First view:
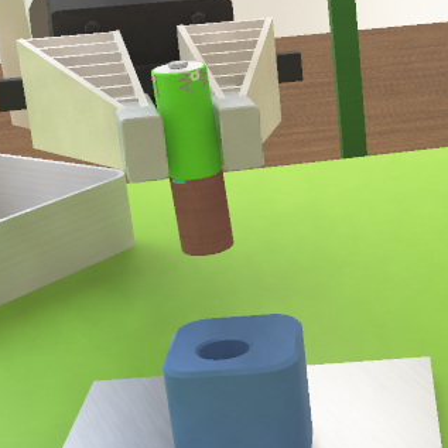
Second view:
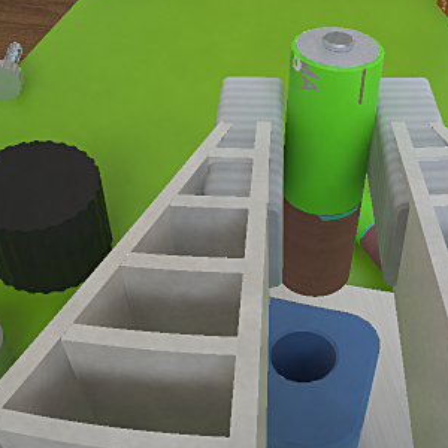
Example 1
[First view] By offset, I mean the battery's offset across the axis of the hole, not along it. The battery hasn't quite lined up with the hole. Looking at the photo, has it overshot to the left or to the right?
It has overshot to the left.
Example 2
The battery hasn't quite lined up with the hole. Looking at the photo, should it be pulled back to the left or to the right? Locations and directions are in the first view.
It should be pulled back to the right.
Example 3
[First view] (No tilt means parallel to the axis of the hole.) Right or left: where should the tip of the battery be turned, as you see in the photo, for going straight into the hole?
left
